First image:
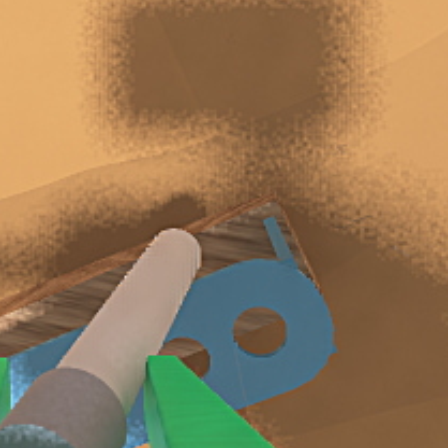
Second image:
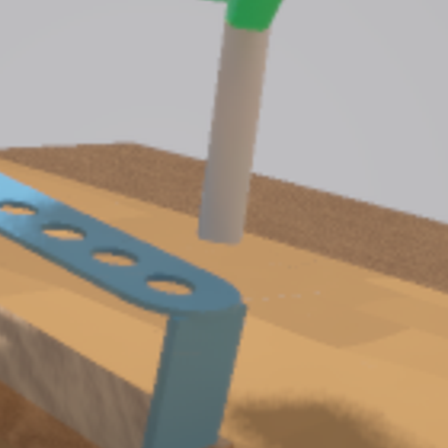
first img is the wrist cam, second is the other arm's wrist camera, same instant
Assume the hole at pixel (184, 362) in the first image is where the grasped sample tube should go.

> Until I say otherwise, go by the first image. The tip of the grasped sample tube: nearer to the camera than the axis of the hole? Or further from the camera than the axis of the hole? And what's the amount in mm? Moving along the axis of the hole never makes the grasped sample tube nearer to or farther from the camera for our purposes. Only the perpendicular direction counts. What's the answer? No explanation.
Nearer, 26.0 mm
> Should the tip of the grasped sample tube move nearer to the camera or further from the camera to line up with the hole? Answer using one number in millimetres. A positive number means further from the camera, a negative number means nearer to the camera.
26.0
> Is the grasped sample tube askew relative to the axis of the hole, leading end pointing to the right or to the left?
Right
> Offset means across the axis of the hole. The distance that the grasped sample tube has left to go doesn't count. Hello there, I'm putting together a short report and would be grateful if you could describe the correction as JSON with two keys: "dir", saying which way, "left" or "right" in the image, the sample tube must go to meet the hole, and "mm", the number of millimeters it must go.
{"dir": "right", "mm": 2.1}
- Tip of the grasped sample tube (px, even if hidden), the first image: (176, 252)
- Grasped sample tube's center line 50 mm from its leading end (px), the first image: (114, 354)
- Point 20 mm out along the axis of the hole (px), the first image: (183, 409)
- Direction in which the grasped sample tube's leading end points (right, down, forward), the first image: [0.32, -0.13, 0.94]
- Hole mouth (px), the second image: (114, 256)
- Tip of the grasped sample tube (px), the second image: (219, 240)
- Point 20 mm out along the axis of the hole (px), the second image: (129, 171)
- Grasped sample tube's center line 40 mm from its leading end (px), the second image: (241, 71)
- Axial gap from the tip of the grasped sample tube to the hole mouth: 4.7 mm
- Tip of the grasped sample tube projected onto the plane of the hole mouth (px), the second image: (215, 258)
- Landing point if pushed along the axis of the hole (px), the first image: (176, 246)
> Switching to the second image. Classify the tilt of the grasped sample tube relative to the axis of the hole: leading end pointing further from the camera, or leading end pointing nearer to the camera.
Nearer
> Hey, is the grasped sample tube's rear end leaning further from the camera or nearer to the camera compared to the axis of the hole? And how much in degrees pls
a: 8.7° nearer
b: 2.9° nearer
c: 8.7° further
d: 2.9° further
c
